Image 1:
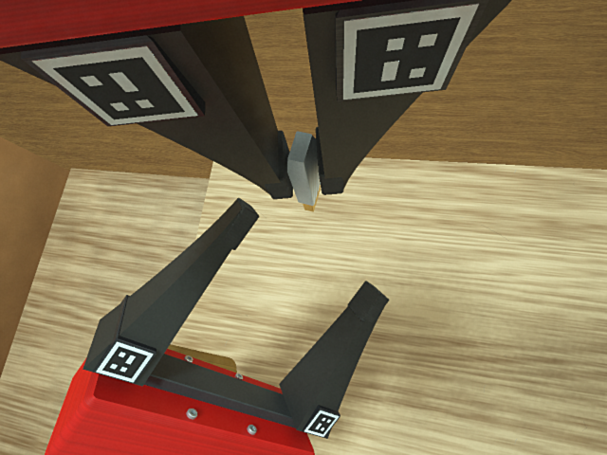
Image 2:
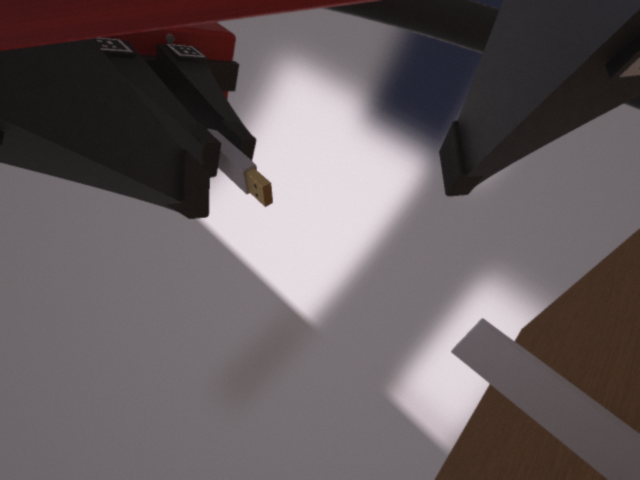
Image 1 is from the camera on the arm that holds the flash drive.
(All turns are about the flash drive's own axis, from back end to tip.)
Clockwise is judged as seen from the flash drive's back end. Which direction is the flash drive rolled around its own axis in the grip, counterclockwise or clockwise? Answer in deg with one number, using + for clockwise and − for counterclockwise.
19
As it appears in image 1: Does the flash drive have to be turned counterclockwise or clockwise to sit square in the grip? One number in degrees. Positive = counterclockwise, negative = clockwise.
19
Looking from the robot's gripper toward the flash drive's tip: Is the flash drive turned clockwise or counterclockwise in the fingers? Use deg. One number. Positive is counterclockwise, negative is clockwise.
-19
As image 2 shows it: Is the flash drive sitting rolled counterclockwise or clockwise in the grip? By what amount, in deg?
Counterclockwise, 19°
